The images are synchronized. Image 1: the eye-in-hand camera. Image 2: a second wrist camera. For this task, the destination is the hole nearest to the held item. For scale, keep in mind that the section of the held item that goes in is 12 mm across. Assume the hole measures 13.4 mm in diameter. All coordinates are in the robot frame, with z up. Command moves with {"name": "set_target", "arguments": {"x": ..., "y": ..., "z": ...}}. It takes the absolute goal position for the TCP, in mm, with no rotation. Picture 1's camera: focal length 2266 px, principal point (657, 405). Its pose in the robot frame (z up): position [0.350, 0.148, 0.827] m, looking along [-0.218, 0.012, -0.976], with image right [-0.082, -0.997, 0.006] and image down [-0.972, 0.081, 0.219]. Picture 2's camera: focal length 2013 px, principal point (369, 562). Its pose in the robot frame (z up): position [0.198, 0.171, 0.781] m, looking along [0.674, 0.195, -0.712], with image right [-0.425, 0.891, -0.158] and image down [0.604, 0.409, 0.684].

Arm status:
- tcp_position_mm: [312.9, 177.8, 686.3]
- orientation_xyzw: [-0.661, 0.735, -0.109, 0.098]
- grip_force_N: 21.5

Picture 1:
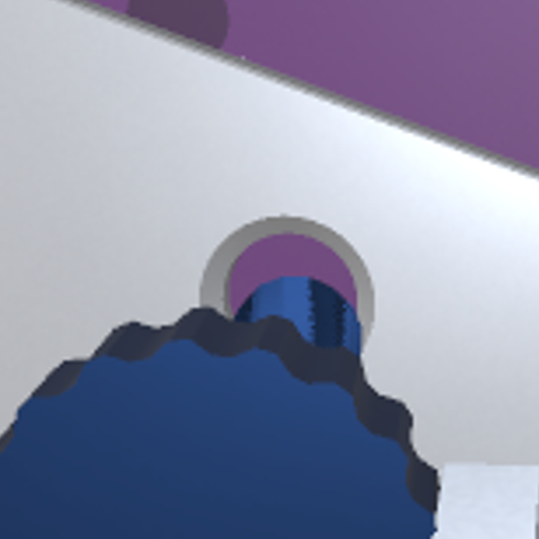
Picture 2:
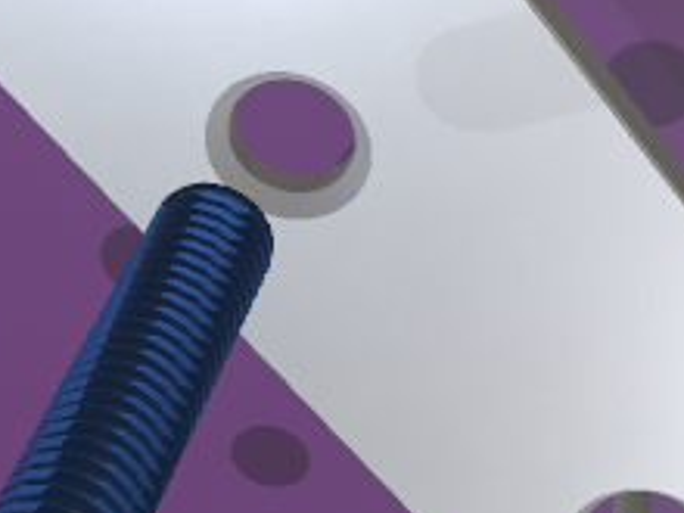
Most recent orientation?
[-0.661, 0.735, -0.109, 0.098]
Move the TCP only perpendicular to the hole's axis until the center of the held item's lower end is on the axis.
{"name": "set_target", "arguments": {"x": 313.1, "y": 181.6, "z": 686.3}}
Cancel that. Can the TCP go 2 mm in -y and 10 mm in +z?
{"name": "set_target", "arguments": {"x": 312.9, "y": 175.8, "z": 696.3}}
